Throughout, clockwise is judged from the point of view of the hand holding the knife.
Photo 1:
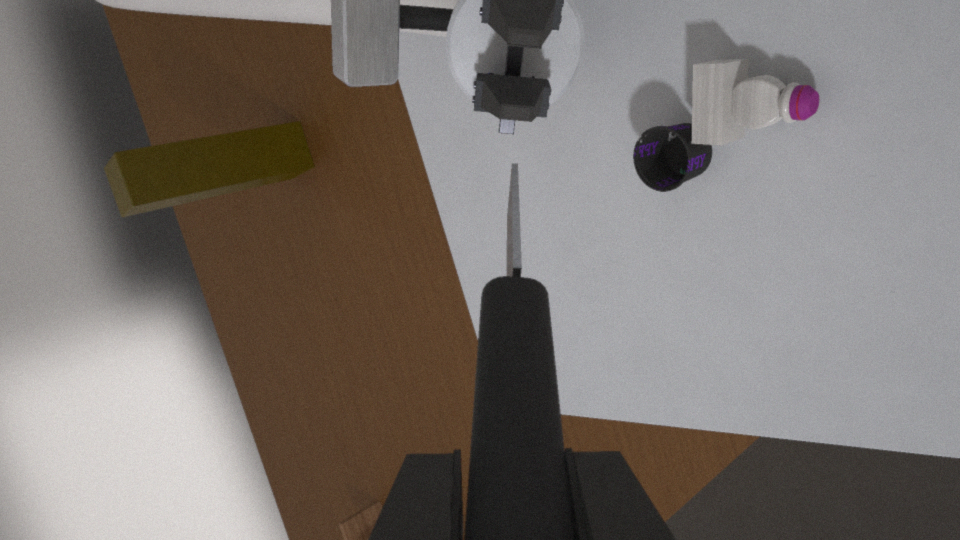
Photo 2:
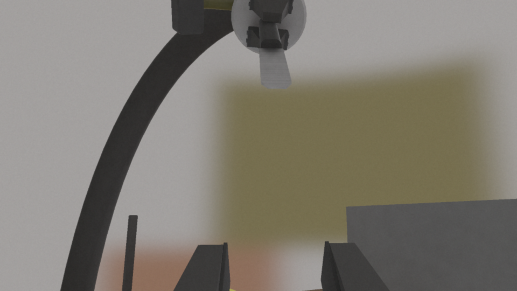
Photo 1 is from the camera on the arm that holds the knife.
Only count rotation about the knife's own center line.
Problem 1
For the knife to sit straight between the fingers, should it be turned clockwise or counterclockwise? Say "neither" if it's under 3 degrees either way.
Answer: Counterclockwise
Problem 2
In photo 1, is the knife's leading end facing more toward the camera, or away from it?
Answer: Away
